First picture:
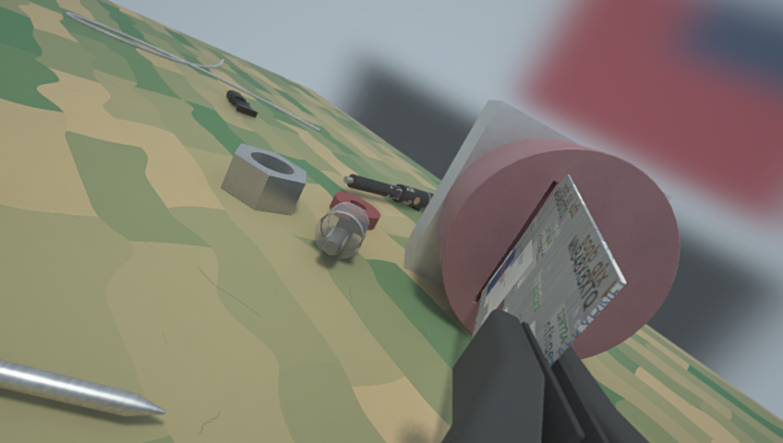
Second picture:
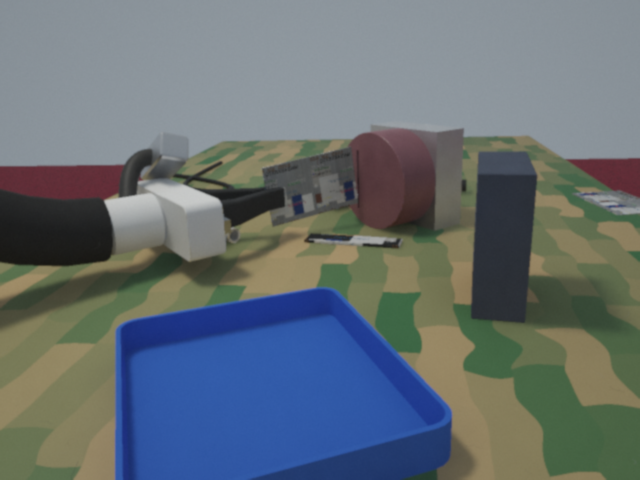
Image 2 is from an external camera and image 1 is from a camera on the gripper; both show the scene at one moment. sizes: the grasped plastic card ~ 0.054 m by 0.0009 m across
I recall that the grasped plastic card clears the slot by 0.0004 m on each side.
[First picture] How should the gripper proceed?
Swing the grasped plastic card's back end 14.2° right, pivoting on its tip. Shift the grasped plastic card 2.1 mm left and 4.5 mm toward the bottom of the picture. Then guide it straight in.
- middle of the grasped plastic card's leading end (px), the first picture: (522, 237)
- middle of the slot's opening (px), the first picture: (513, 245)
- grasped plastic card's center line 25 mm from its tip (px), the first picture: (522, 263)
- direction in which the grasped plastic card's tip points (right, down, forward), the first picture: [0.30, -0.29, 0.91]
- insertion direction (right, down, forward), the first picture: [0.06, -0.29, 0.95]
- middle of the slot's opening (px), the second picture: (357, 179)
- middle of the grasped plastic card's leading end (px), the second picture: (354, 175)
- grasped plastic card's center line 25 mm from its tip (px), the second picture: (330, 181)
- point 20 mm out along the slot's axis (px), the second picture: (340, 183)
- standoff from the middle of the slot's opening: 3.5 mm
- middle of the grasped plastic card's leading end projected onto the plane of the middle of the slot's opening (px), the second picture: (357, 174)
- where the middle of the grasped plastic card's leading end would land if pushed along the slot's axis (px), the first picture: (520, 234)
